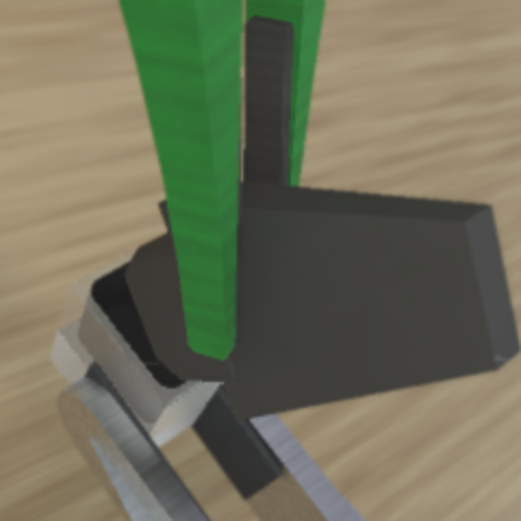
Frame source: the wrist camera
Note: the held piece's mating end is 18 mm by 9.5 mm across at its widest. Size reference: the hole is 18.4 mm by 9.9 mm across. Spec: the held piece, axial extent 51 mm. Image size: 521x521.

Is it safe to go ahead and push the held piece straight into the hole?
Not yet. Swing the held piece's tail end 31 degrees left and 12 degrees to the far side, pivoting on its tip. Then guide it straight in.
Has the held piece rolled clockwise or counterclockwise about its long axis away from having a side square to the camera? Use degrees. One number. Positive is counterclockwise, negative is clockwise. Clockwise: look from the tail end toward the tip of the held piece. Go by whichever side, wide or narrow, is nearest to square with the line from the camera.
21
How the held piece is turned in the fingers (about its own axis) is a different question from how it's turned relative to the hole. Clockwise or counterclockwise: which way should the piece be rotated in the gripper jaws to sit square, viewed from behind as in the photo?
Counterclockwise
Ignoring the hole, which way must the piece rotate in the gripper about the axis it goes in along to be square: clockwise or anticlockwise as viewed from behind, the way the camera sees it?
anticlockwise
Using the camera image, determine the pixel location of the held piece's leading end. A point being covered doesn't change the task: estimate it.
(160, 307)
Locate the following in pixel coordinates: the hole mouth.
(153, 323)
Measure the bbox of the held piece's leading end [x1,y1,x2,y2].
[121, 248, 197, 365]
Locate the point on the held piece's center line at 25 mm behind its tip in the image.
(292, 300)
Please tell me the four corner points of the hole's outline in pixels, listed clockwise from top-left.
(83, 286), (141, 254), (222, 359), (166, 394)
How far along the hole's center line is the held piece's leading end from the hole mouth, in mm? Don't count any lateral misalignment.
4.5 mm
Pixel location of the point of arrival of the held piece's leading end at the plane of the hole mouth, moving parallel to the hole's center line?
(153, 323)
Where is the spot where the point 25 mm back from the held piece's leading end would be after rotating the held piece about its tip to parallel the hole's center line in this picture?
(211, 196)
